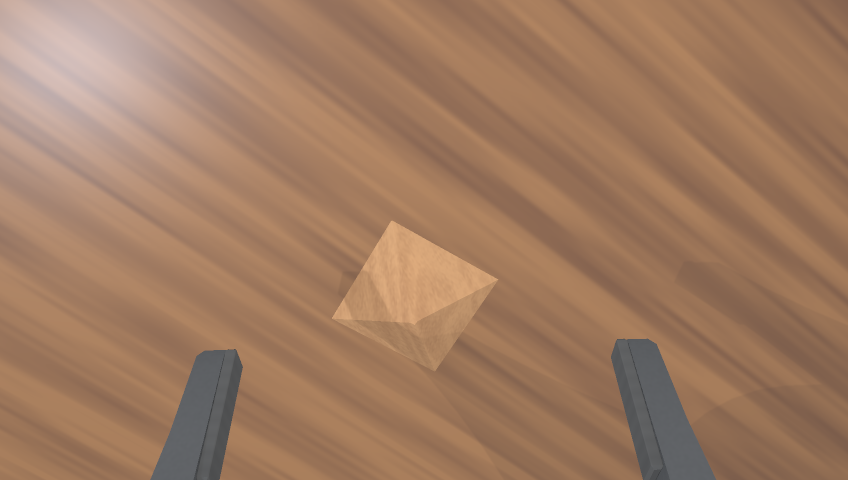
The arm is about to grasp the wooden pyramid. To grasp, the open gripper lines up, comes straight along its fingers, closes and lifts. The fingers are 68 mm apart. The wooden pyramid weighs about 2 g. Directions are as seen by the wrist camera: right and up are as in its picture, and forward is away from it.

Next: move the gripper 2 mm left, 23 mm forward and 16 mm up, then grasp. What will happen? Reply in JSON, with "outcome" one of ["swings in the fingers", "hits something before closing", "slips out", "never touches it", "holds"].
{"outcome": "never touches it"}

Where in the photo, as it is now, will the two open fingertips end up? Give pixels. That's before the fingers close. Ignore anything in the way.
(259, 265) and (572, 257)
